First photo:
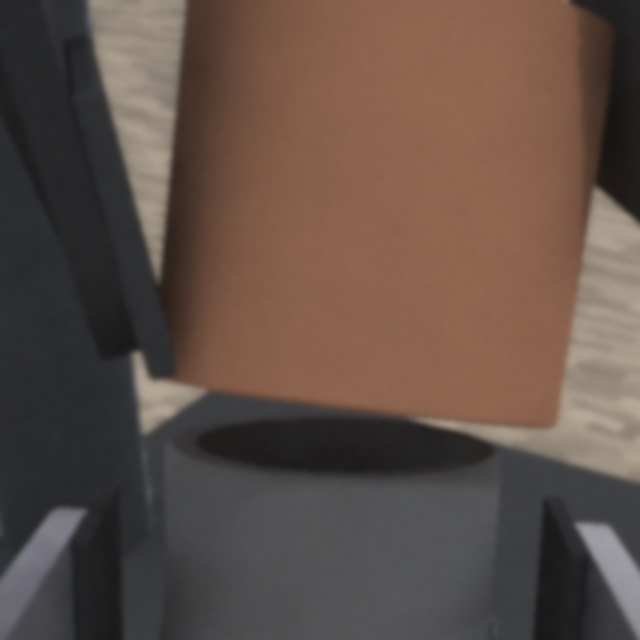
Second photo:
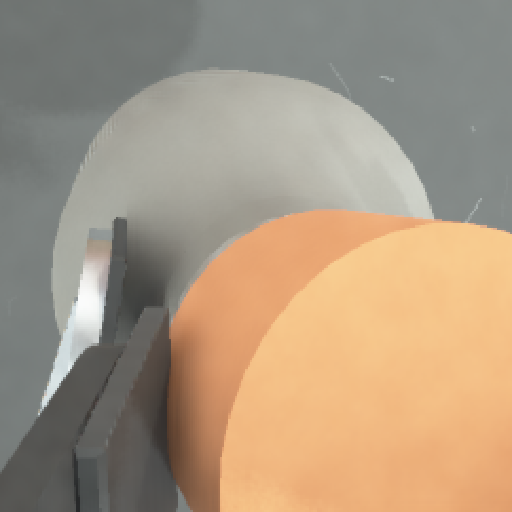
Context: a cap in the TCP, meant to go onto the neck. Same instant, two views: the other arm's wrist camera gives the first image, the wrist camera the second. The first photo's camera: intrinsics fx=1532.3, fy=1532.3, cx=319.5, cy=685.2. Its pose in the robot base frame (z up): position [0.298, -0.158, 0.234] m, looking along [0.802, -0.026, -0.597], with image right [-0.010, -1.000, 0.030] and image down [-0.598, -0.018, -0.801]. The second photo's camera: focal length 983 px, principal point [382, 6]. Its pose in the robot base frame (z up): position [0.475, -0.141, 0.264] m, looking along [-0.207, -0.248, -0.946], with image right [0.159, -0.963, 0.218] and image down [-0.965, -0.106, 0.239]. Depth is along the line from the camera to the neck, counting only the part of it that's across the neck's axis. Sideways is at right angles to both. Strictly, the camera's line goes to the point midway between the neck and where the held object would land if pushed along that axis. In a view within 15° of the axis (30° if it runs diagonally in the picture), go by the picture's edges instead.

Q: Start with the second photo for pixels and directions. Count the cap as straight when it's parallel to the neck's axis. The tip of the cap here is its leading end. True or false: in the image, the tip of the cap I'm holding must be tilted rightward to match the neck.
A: True
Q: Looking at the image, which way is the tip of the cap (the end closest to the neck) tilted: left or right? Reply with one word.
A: left
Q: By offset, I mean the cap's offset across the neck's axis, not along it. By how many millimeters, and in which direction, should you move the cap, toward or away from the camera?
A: 2 mm toward the camera
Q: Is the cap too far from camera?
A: Yes
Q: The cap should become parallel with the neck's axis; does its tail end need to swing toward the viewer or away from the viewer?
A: away
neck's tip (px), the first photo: [333, 443]
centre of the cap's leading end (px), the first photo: [353, 401]
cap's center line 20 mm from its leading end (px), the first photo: [384, 154]
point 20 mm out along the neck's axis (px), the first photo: [339, 201]
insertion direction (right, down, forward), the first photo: [-0.03, 0.94, 0.34]
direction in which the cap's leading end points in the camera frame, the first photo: [-0.12, 0.97, 0.22]
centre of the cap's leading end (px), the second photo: [325, 379]
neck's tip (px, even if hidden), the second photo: [305, 350]
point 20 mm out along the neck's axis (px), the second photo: [346, 417]
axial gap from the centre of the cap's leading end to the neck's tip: 4 mm
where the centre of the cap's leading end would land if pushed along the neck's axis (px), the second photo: [318, 367]
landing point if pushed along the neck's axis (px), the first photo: [351, 447]
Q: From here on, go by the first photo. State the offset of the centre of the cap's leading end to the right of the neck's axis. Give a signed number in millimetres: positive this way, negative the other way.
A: 2
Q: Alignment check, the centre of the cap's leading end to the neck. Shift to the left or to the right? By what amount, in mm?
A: 2 mm left
